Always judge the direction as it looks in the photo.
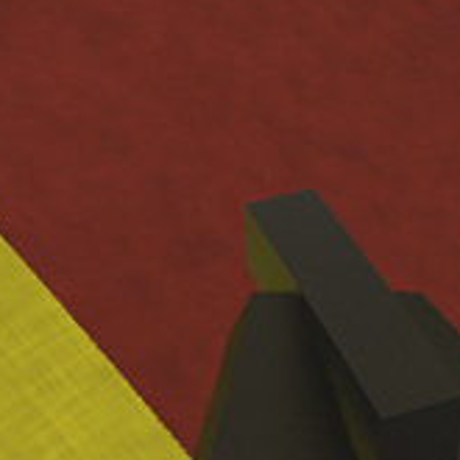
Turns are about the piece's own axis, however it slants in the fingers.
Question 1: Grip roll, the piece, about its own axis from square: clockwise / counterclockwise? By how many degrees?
Counterclockwise, 16°
